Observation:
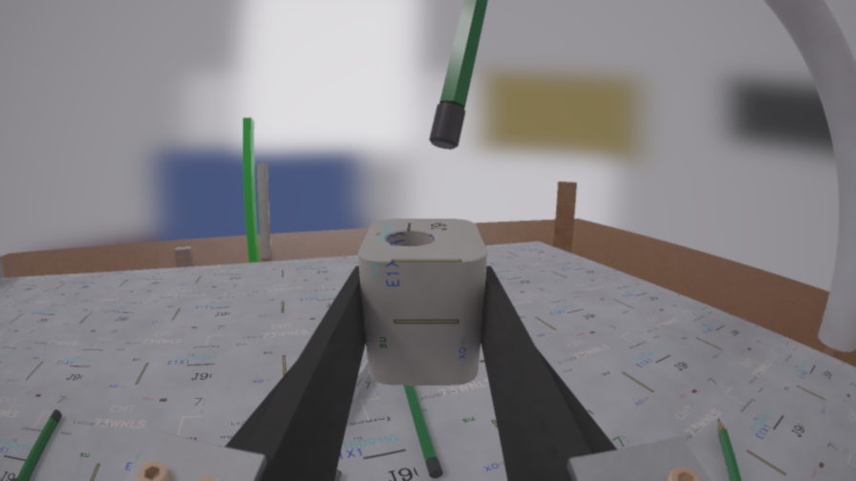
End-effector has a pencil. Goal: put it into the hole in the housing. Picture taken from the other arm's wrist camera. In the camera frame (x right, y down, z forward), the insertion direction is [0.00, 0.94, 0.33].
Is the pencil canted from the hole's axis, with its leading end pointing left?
yes
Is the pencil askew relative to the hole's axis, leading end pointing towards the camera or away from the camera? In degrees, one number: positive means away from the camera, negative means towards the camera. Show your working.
If it were straight, the pencil would be seen about 85° from end-on
It's seen about 106° from end-on
Its tail end leans 106 - 85 = 21° away from the camera, so its leading end points towards the camera
So: -21
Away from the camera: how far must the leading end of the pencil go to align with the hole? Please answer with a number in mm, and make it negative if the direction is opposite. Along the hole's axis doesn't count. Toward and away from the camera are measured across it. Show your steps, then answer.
Leading end at (443, 145), hole at (410, 237)
Gap along the axis ≈ 27.2 mm
Pushed straight in, it lands at (442, 230)
Its miss has a component of 7.0 px away from the camera
Scale that way ≈ 1.0 px/mm
Offset = 7.0 / 1.0 = 7.0 mm
So: -7.0
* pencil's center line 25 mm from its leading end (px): (459, 74)
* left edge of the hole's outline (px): (385, 237)
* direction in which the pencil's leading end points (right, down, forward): [-0.22, 0.98, -0.02]
